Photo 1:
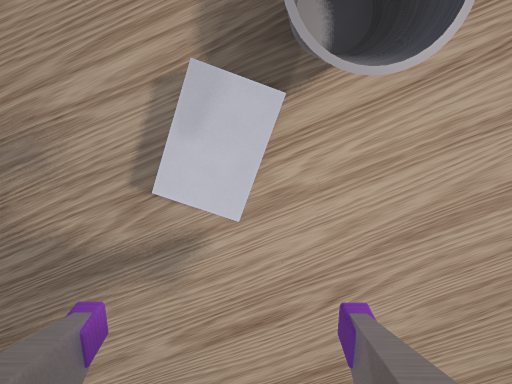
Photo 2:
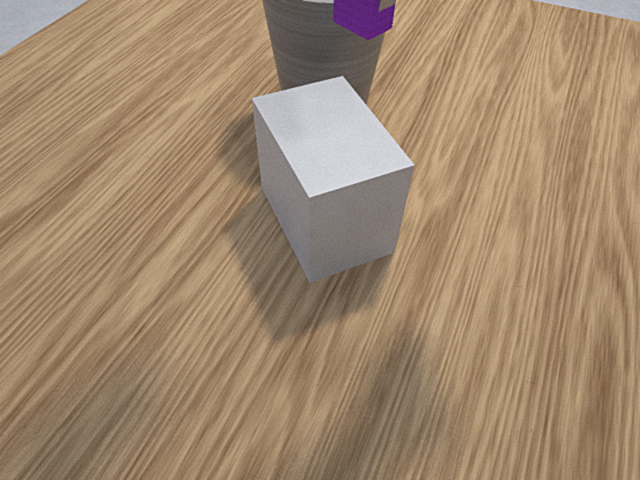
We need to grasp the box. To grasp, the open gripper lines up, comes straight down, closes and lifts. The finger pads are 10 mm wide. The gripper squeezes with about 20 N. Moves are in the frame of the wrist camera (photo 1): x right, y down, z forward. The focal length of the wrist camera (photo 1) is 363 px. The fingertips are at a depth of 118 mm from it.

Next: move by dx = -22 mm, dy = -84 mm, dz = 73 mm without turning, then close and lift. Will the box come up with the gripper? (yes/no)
no

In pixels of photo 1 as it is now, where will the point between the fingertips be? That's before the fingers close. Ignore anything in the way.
(194, 110)

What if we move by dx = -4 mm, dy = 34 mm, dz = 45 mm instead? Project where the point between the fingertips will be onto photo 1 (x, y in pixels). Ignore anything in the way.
(223, 359)
